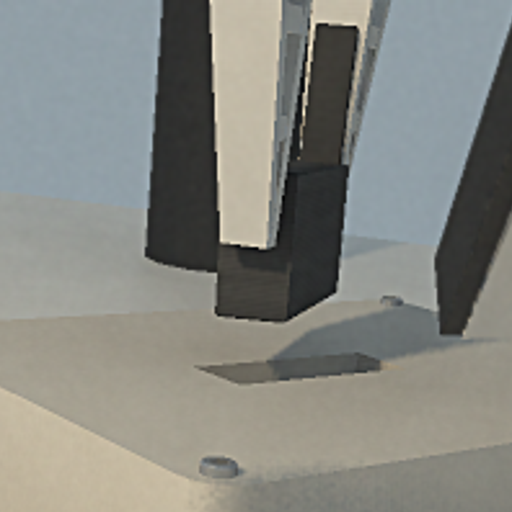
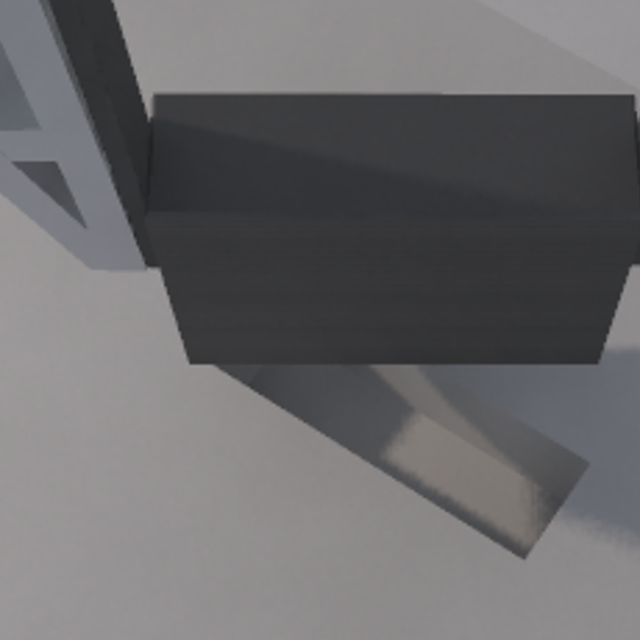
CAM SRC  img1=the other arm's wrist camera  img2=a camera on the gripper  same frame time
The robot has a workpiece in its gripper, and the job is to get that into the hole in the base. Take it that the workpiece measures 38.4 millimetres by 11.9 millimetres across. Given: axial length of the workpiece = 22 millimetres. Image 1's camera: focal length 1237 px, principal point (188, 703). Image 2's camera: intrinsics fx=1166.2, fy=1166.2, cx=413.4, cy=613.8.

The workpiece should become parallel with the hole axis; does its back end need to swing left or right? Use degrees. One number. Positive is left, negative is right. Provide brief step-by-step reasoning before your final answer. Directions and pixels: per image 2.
Leading end at (394, 312)
20 mm back along its center line: (395, 170)
If it were straight, that would be at (391, 179)
The difference has a component of 4.0 px right
At about 12.61 px/mm, that's 4.0 / 12.61 = 0.3 mm
Its back end leans asin(0.3 / 20) = 1° that way, so its leading end points left
=> 1
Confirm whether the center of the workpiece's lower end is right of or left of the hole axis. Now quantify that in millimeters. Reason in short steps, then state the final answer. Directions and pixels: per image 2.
Leading end at (394, 312), hole at (396, 411)
Gap along the axis ≈ 10.1 mm
Pushed straight in, it lands at (395, 363)
Its miss has a component of 0.2 px left
Scale that way ≈ 9.68 px/mm
Offset = 0.2 / 9.68 = 0.0 mm
=> 0.0 mm
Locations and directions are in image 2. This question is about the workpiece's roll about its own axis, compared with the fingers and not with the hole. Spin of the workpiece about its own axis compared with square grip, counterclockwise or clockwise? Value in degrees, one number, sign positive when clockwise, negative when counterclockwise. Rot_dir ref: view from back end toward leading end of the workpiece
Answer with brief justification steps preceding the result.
Across its leading end, its midline runs from (197, 312) to (589, 312)
Square in the fingers, that would run from (197, 312) to (589, 312)
So it's rolled about 0°
=> 0
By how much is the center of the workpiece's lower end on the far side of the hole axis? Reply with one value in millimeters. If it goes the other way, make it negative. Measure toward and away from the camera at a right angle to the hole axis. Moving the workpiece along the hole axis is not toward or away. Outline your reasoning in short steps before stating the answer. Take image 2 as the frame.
Image 2: leading end at (394, 312), hole at (396, 411)
Image 1: leading end at (279, 304), hole at (303, 367)
Let g be the gap along the axis, d the offset away from image 2's camera, and s the offset to the right in image 2
s ≈ 0.0 mm
In image 2 it looks 9.4 mm out along the axis: 0.44 g + 0.9 d = 9.4
In image 1 it looks 10.1 mm out along the axis: 0.98 g + 0.04 d + 0.21 s = 10.1
Solving: g = 10.1 mm, d = 5.5 mm
=> 5.5
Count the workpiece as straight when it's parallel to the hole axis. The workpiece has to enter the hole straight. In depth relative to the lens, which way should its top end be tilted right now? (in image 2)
Toward the lens
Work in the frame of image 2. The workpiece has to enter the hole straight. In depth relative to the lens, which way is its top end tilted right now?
Away from the lens
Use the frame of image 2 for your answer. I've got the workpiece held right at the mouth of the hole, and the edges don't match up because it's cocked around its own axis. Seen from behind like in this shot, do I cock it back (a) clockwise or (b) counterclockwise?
a
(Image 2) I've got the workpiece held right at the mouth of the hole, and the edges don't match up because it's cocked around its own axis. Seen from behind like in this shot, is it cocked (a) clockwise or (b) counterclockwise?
b
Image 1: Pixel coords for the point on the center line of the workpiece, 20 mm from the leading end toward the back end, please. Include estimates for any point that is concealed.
(289, 180)
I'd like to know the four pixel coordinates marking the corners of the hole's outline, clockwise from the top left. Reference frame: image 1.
(194, 367), (358, 352), (406, 368), (240, 385)
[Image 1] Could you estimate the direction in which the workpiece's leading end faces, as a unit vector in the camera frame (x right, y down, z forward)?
[-0.05, 0.89, 0.45]
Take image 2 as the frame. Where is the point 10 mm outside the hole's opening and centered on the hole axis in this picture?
(395, 364)
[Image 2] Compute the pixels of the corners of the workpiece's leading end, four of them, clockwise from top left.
(200, 262), (586, 263), (593, 362), (194, 363)
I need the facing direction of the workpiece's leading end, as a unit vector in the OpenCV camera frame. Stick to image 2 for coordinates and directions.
[-0.02, 0.32, 0.95]
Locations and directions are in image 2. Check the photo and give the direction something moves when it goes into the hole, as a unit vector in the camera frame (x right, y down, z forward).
[-0.01, 0.28, 0.96]
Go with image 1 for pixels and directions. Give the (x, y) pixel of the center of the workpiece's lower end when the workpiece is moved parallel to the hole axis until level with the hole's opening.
(273, 363)
